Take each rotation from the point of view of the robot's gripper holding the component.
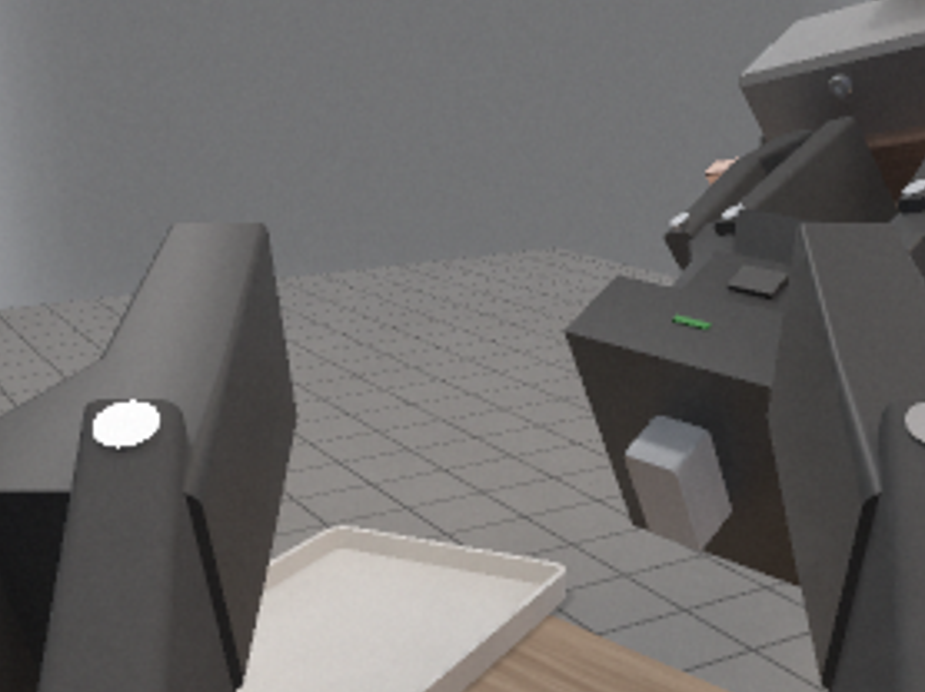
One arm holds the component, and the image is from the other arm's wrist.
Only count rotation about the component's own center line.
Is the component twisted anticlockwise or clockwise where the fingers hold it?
Anticlockwise
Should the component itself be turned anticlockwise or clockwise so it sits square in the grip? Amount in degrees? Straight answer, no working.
Clockwise, 17°
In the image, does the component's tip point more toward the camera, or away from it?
Toward
